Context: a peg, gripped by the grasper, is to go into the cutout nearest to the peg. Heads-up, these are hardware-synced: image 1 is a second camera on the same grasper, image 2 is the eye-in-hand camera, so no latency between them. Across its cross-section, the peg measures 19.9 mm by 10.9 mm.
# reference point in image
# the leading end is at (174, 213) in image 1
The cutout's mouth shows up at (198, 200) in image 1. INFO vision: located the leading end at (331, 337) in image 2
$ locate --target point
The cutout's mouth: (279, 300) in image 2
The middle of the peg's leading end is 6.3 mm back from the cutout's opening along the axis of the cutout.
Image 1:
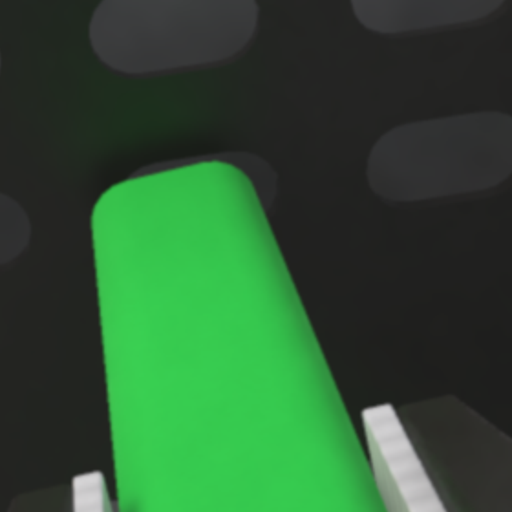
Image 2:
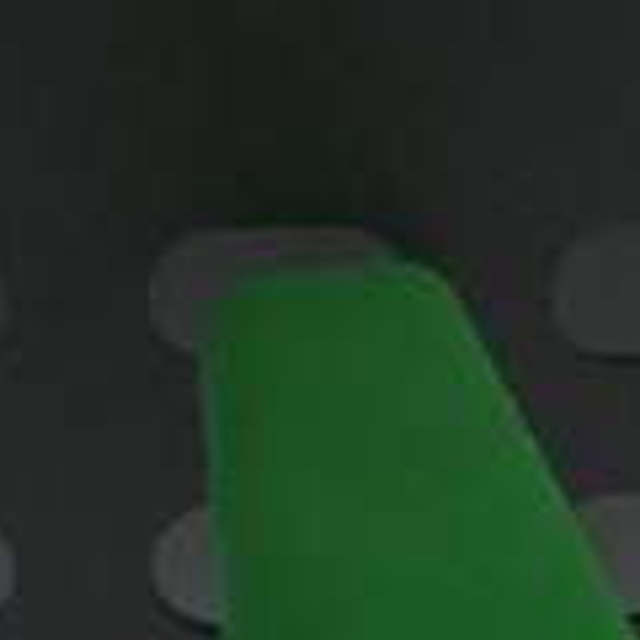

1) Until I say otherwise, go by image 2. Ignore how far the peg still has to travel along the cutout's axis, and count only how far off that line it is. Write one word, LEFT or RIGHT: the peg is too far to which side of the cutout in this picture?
RIGHT
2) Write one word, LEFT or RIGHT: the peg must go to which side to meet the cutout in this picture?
LEFT
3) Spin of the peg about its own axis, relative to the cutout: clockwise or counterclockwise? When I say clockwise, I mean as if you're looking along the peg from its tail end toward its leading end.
counterclockwise
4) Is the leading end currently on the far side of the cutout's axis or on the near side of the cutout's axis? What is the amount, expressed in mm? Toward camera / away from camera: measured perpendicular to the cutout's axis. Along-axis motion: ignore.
far side, 2.1 mm
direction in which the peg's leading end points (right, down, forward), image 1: [-0.04, -0.34, 0.94]
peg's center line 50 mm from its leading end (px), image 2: (408, 595)
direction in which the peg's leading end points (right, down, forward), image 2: [-0.03, -0.23, 0.97]
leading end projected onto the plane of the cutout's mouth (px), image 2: (324, 315)
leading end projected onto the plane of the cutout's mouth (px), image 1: (169, 195)
